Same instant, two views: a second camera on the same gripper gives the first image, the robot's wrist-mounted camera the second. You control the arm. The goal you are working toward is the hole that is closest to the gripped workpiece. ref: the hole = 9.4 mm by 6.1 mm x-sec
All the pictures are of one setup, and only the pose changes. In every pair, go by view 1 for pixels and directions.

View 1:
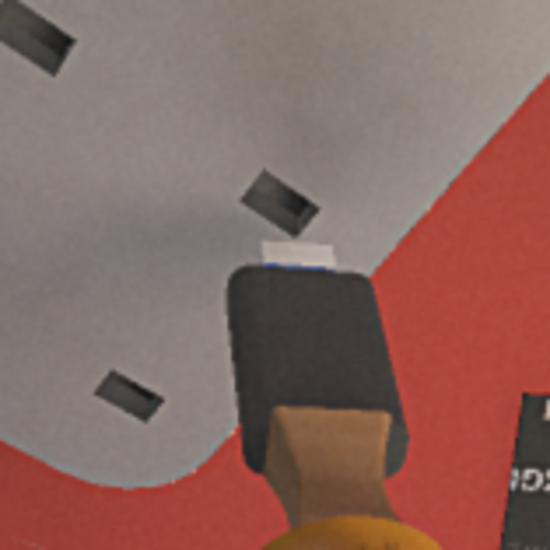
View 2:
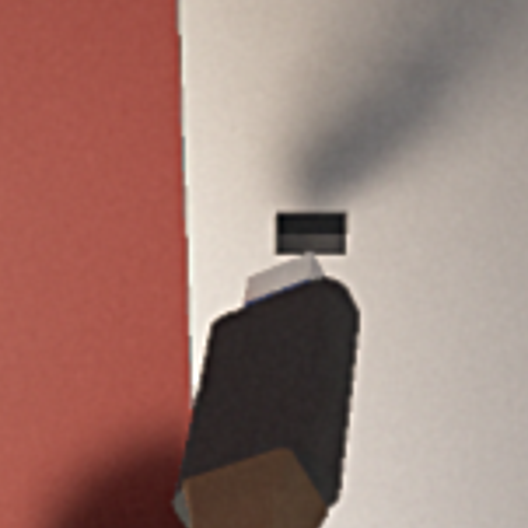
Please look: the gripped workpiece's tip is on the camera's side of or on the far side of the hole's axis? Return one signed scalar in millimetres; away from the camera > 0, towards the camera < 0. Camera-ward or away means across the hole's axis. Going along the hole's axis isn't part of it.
+1
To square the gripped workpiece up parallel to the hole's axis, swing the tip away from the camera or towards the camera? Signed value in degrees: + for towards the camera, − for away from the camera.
+3
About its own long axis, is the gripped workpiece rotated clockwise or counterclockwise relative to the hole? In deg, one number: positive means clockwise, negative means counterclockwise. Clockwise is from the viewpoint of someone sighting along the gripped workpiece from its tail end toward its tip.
-28
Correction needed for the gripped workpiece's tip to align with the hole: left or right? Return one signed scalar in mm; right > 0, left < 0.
-3
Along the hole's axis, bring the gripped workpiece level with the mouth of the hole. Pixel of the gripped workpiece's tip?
(299, 214)
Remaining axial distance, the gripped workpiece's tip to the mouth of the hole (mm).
11 mm

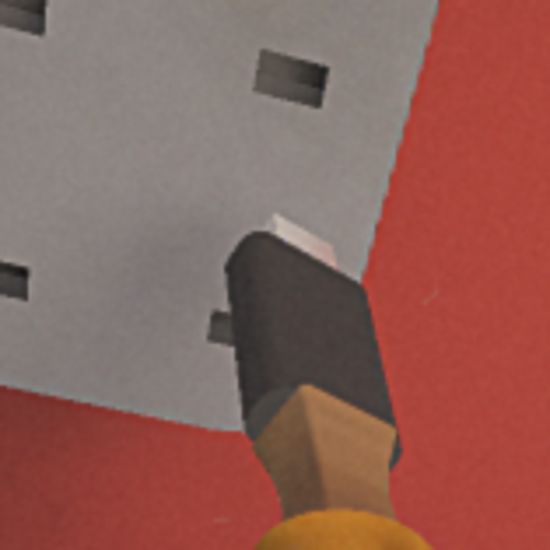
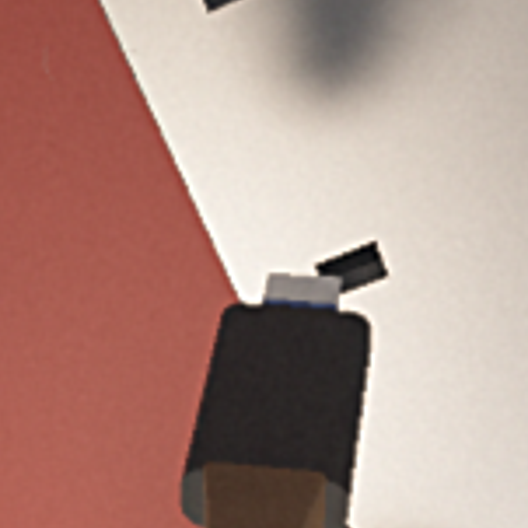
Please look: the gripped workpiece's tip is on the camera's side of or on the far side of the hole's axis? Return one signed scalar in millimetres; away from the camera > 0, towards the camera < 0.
+11
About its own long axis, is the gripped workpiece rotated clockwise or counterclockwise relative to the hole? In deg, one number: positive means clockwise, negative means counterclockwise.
+23
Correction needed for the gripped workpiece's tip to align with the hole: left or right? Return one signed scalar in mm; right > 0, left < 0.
-2
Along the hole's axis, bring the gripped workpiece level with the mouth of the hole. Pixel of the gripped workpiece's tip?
(300, 160)
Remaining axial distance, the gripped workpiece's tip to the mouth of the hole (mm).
21 mm

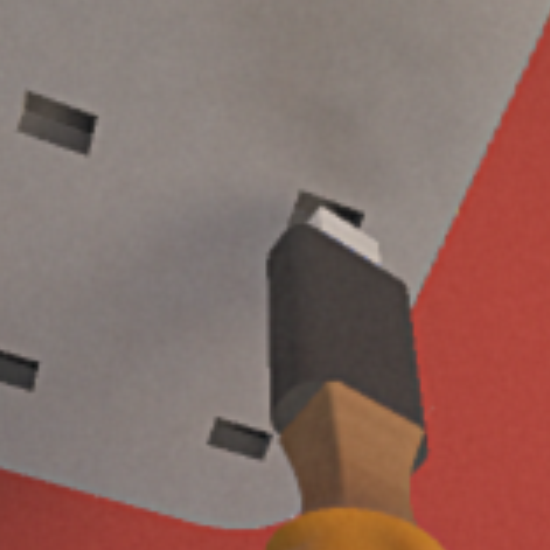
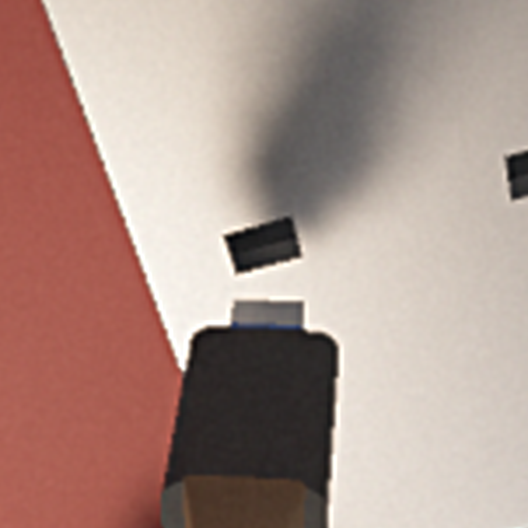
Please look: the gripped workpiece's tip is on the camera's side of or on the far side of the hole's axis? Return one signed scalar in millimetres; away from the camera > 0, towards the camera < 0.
-4
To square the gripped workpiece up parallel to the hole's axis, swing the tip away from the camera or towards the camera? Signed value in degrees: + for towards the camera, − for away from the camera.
-1
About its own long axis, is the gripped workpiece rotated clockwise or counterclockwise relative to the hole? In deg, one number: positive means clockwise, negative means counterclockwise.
+16
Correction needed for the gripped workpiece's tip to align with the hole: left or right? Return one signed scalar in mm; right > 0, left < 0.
-2
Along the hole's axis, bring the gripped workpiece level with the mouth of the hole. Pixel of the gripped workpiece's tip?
(339, 195)
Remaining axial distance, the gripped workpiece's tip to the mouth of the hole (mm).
11 mm

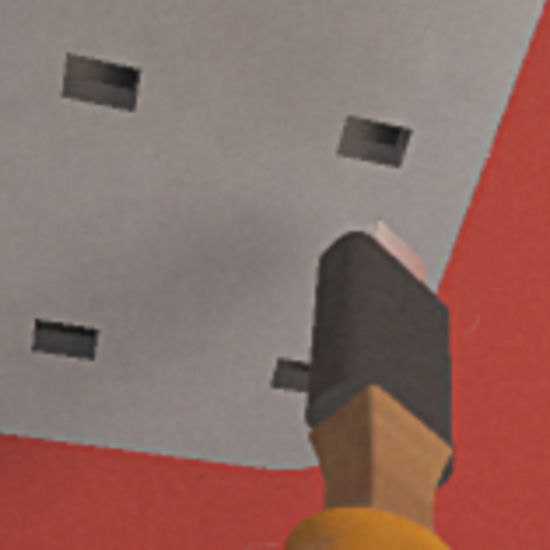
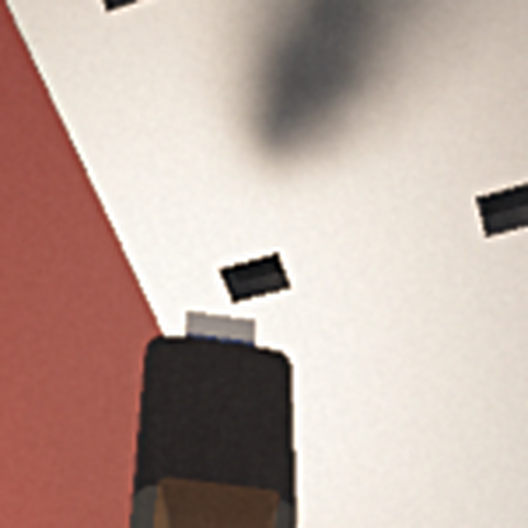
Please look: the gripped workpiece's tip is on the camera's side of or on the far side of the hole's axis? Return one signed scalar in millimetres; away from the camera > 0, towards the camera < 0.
+4
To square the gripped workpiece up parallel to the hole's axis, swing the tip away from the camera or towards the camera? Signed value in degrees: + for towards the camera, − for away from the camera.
+4
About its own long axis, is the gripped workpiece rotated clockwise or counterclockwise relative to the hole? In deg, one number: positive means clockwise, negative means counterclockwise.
+30
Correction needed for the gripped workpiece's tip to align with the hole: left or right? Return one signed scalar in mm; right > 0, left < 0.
+1
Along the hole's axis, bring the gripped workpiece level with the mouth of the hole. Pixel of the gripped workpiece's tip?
(370, 171)
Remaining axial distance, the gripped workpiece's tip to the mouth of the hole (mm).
19 mm

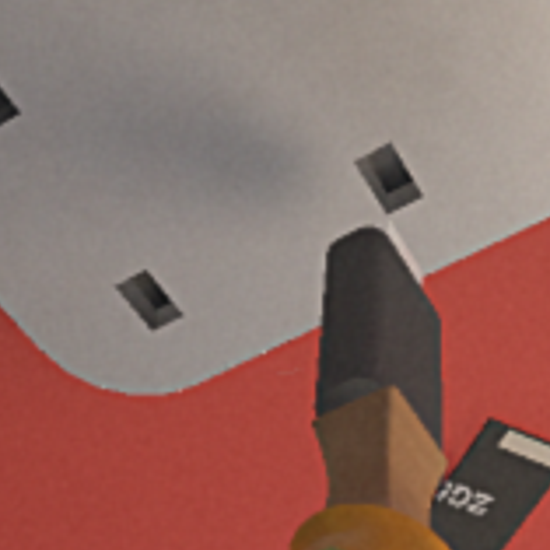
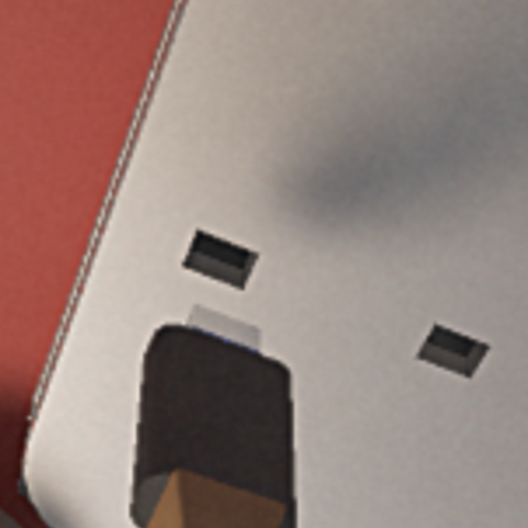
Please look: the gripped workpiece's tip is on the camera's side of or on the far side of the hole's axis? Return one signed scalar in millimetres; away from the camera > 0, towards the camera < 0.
0
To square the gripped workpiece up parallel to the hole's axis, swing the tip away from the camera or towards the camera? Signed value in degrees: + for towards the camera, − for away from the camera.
0
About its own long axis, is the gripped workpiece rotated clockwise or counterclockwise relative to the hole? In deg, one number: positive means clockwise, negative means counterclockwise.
0
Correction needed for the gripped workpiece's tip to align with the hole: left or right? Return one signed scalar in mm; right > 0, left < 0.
0
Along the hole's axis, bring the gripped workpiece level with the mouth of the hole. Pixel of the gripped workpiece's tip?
(388, 179)
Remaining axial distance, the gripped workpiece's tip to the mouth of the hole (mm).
18 mm
